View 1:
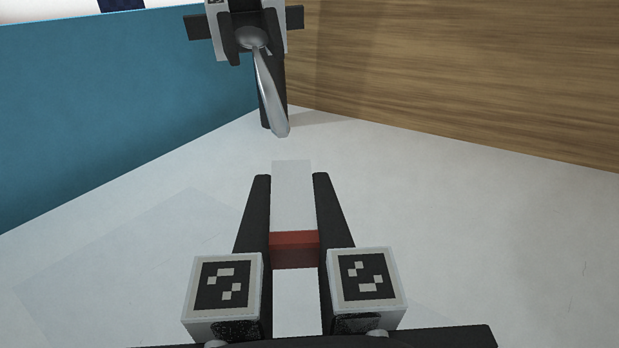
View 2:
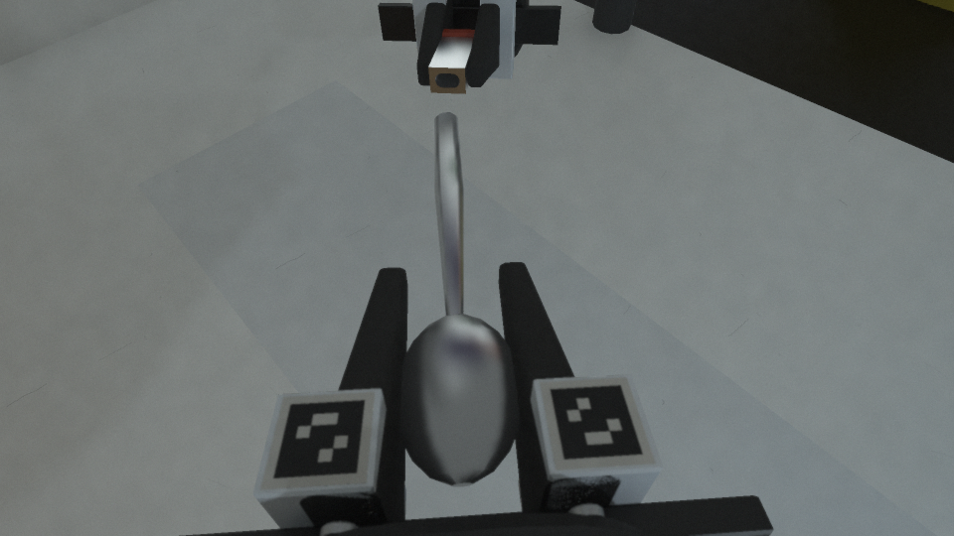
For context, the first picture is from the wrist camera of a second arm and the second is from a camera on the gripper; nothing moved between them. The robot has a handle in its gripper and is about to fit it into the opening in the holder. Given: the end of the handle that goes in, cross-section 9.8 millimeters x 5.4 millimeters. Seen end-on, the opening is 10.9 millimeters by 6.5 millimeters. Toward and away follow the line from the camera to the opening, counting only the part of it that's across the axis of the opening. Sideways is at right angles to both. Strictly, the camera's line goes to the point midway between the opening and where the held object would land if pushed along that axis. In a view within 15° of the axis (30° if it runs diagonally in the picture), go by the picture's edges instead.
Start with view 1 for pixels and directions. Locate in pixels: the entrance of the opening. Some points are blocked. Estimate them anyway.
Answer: [291, 170]
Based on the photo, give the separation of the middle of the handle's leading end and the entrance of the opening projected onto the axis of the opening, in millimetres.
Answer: 28 mm
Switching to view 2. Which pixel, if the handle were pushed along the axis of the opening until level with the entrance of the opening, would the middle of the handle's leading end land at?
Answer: [456, 85]
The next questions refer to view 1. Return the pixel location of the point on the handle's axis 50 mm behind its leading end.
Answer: [266, 85]
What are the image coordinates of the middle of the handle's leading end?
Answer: [282, 135]
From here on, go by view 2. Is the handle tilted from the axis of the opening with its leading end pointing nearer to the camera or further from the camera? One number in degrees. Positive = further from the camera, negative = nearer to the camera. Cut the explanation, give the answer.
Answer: +5
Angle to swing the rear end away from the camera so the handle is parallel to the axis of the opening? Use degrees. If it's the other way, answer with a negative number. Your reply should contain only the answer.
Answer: +5
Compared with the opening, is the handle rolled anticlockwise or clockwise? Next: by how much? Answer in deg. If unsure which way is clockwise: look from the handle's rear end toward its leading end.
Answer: Anticlockwise, 4°
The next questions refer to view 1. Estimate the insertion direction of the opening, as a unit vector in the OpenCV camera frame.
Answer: [0.07, 0.69, -0.72]
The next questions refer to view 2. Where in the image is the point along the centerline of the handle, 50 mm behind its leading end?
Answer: [449, 187]
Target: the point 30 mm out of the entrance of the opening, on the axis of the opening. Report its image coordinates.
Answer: [435, 113]
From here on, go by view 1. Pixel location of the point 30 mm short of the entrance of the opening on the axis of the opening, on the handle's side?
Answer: [289, 128]
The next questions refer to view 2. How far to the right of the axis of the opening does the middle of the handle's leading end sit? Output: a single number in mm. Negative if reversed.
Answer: +4
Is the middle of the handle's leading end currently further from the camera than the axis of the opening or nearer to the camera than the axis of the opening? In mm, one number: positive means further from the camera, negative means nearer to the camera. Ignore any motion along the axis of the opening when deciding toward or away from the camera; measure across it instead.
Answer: +1
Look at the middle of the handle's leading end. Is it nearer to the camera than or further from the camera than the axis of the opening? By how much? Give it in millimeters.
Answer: Further, 1 mm
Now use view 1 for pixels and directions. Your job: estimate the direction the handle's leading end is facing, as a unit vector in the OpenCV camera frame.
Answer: [0.25, 0.68, -0.68]
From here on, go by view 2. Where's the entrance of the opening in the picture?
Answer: [447, 80]
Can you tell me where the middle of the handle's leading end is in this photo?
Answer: [445, 116]
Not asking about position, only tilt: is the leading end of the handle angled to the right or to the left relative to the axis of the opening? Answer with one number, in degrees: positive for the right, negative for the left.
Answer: -10
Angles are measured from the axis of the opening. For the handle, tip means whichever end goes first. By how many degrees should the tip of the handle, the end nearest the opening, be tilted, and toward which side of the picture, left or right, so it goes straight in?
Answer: 10° to the right
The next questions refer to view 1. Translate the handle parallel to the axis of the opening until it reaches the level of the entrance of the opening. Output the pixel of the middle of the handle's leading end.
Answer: [282, 174]
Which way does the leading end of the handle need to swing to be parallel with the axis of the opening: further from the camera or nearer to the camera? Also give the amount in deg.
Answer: Nearer, 1°
